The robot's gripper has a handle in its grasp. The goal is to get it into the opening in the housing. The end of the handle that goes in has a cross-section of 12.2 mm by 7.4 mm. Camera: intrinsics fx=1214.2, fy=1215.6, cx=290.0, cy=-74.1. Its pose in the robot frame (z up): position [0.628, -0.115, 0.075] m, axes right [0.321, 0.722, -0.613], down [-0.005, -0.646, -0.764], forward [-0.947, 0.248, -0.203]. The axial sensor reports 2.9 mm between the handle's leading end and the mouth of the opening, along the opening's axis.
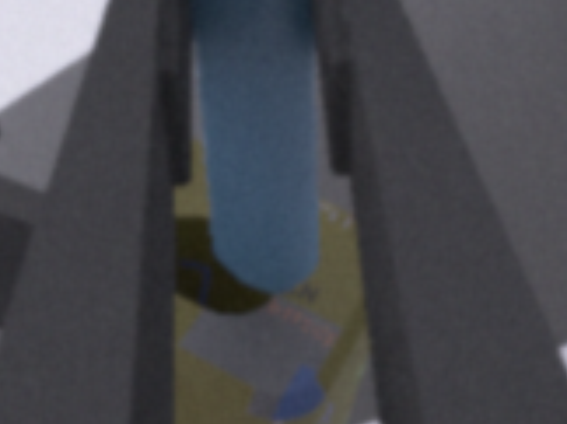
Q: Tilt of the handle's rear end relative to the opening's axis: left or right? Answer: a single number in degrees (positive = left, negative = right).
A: 11

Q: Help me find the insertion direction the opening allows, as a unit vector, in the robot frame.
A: [-0.58, -0.51, -0.64]

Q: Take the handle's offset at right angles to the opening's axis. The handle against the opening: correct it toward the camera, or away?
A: away

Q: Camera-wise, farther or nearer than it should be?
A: Nearer

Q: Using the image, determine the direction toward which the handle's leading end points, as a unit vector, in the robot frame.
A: [-0.56, -0.35, -0.75]

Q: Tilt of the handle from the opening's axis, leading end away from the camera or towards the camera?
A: Away

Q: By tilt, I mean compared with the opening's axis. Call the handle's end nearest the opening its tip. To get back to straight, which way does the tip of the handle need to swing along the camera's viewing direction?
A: Toward the camera
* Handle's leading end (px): [267, 272]
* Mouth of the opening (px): [210, 263]
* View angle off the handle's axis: 37 degrees
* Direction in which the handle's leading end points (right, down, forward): [0.03, 0.80, 0.60]
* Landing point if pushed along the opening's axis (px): [263, 289]
